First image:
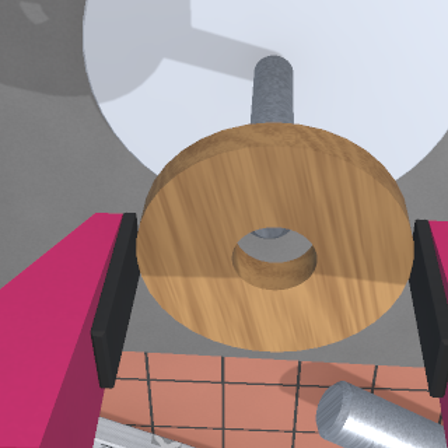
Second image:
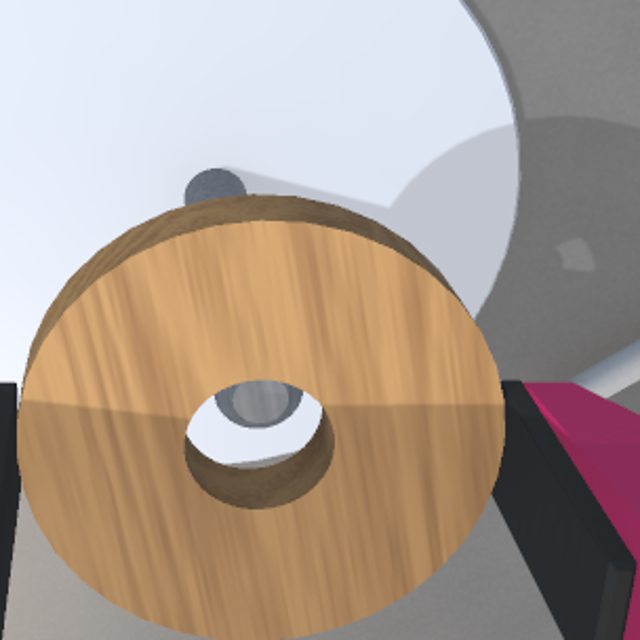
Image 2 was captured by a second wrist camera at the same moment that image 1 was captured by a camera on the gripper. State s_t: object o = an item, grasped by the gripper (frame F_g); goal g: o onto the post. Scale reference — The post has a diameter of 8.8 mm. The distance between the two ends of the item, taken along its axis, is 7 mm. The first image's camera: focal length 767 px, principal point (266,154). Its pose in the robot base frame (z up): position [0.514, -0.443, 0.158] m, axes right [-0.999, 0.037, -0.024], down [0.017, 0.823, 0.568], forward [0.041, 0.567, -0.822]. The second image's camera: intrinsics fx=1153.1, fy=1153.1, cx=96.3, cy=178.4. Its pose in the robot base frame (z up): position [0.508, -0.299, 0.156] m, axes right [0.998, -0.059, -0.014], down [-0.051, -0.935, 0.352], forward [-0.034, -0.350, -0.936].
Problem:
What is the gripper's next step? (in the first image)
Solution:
It's lined up and straight, so slide it straight on.
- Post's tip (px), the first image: (268,225)
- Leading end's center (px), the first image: (275,232)
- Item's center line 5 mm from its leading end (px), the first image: (274,253)
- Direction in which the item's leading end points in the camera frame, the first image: [0.02, -0.58, 0.82]
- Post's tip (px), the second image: (260,399)
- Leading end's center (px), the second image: (251,407)
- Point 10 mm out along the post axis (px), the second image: (274,458)
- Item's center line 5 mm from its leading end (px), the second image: (257,436)
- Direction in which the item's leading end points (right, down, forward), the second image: [0.01, -0.34, 0.94]
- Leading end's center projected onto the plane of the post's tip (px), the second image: (249,398)
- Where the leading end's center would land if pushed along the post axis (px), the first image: (275,226)
